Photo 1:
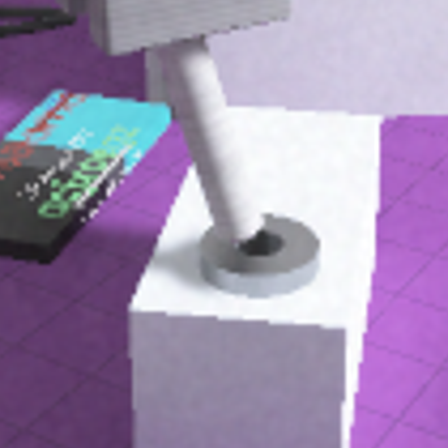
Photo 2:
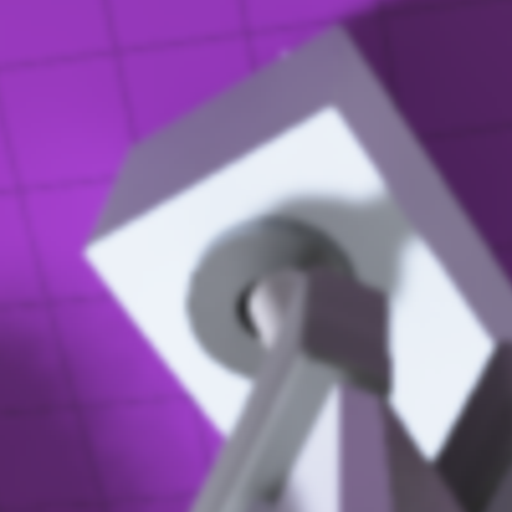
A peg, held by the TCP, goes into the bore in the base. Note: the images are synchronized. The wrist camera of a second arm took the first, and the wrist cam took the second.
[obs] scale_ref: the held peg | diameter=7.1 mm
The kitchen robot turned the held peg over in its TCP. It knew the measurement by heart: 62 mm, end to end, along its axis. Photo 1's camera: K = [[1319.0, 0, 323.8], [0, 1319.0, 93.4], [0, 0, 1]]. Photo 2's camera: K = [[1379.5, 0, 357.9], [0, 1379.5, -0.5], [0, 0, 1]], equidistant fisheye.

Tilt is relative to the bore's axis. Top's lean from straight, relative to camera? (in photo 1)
2° away from the camera.
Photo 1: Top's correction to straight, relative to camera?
2° toward the camera.
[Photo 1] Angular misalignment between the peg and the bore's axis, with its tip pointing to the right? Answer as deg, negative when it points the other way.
+16
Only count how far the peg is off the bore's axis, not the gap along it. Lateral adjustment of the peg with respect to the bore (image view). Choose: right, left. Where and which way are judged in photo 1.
Right
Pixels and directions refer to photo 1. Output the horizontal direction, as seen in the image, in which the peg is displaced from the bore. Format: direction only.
left
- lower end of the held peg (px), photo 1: (241, 233)
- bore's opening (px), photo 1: (259, 243)
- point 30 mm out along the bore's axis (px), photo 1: (260, 57)
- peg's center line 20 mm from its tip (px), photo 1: (202, 113)
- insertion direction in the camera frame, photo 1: [-0.03, 0.91, 0.41]
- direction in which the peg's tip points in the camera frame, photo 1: [0.25, 0.89, 0.38]
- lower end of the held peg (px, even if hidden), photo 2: (284, 300)
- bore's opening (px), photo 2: (271, 310)
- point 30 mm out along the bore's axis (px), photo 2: (247, 477)
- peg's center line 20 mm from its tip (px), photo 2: (323, 371)
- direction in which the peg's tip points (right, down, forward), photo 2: [-0.22, -0.11, 0.97]
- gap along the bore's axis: 2 mm
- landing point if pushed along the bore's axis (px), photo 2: (285, 290)
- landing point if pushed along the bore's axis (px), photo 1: (241, 246)
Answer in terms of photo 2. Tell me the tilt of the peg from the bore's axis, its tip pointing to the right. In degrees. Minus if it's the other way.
-12
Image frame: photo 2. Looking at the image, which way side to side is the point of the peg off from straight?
Left
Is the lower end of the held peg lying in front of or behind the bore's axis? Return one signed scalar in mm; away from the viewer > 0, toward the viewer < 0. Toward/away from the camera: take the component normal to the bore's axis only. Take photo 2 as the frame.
-3
